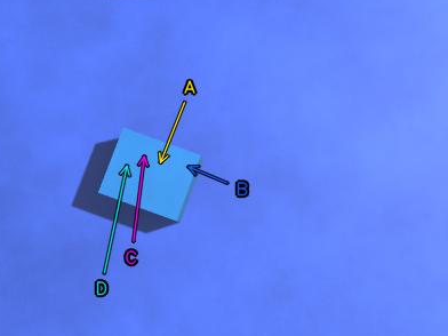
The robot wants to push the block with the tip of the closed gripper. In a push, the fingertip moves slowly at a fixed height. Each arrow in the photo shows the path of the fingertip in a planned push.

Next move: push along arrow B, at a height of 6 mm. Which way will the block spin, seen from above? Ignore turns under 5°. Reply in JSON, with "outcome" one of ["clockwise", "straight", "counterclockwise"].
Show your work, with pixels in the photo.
The push goes from [227, 183] to [188, 167].
In the photo, it goes mostly left.
The center of mass is at [152, 176].
The push's line passes above the center of mass.
Pushing left, above the center of mass, turns it counterclockwise.
Answer: {"outcome": "counterclockwise"}
